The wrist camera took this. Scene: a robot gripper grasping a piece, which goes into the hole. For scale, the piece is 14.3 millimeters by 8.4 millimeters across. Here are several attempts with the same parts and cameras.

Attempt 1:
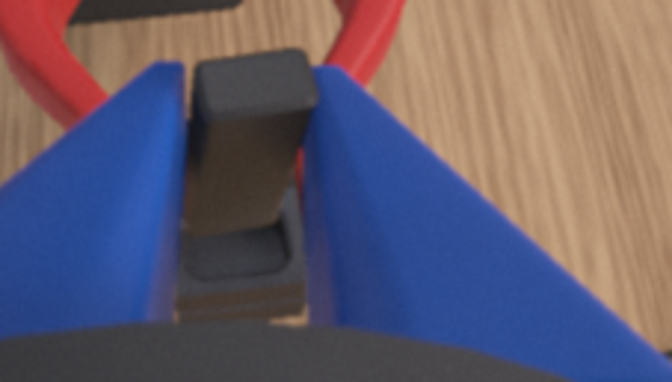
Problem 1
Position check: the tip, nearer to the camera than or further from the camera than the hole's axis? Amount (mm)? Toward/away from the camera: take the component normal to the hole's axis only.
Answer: nearer, 1.8 mm
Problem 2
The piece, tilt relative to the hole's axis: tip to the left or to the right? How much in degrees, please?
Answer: left, 5°
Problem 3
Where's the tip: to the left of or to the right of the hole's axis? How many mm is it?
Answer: left, 1.3 mm
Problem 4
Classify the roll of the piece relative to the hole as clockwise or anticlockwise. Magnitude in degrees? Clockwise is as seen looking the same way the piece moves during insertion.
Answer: anticlockwise, 5°
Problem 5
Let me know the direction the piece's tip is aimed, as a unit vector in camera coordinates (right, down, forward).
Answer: [-0.11, 0.58, 0.81]

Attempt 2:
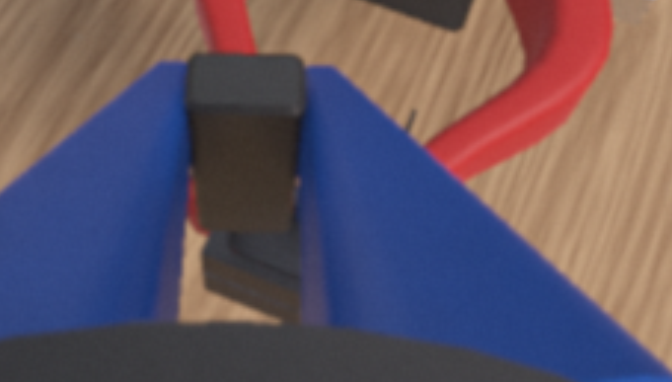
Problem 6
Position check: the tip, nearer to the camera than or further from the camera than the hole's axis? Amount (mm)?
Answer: nearer, 1.2 mm
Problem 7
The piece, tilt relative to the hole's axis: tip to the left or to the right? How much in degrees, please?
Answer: 0°
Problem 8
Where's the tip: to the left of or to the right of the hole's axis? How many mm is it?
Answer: left, 6.8 mm
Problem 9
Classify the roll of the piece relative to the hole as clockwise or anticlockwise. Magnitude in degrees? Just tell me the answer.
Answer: anticlockwise, 22°
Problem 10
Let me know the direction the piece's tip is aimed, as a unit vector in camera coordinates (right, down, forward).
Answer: [-0.02, 0.58, 0.82]

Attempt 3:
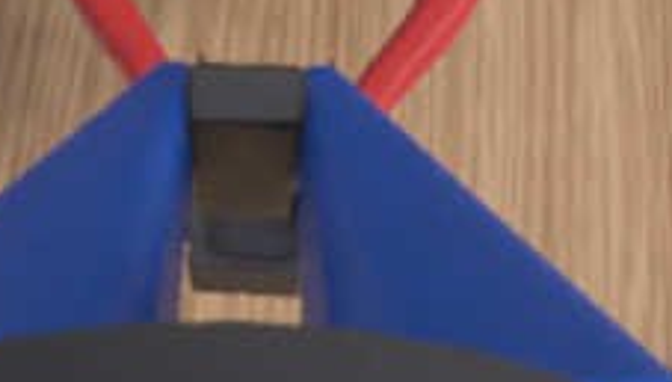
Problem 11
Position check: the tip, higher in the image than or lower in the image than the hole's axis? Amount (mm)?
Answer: higher, 0.1 mm
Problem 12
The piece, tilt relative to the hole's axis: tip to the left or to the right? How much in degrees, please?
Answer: 0°
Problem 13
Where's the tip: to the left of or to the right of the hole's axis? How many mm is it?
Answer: left, 2.7 mm
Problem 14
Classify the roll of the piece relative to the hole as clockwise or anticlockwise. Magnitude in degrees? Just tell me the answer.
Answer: anticlockwise, 2°
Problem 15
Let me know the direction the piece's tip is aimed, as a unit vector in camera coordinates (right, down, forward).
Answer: [-0.02, 0.50, 0.86]
